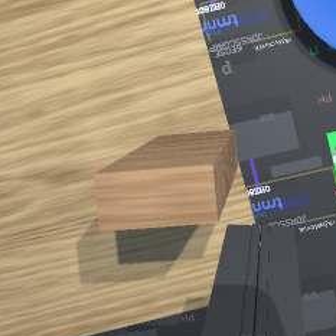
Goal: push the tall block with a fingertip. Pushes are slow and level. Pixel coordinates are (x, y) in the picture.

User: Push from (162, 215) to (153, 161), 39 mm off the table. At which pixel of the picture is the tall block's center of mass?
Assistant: (182, 169)

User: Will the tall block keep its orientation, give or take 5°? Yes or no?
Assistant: No
